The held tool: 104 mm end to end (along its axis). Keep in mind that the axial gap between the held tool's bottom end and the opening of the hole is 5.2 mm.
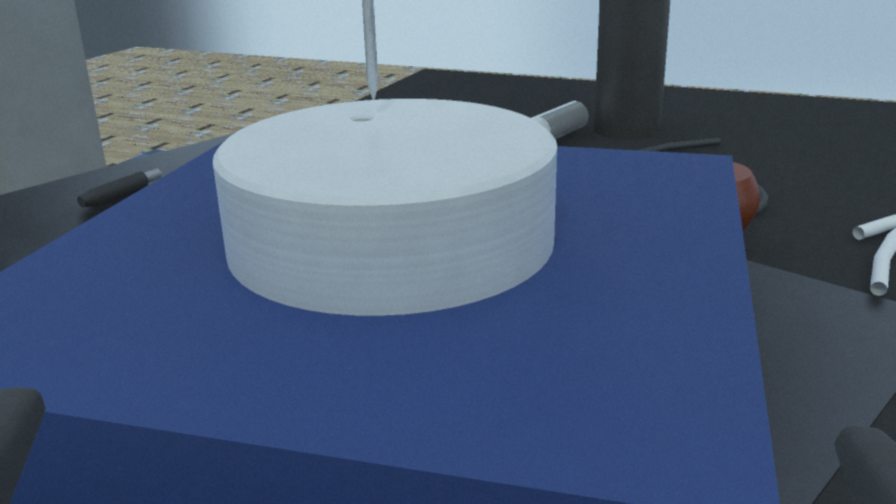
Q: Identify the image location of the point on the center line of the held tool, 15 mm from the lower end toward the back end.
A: (370, 48)
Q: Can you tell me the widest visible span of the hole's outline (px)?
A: 19
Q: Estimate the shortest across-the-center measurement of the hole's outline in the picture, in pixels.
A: 5
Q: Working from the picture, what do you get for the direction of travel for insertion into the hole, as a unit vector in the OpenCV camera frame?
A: [0.03, 0.91, 0.40]
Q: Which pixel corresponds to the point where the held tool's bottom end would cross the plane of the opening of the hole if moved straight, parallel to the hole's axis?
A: (374, 116)
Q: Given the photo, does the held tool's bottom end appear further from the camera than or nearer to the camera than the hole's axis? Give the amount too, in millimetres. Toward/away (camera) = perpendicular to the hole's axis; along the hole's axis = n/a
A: 1.1 mm further
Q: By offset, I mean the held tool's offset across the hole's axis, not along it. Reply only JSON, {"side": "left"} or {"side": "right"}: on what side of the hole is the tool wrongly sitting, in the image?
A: {"side": "right"}
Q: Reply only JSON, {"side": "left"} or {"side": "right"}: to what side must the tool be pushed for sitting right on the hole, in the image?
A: {"side": "left"}
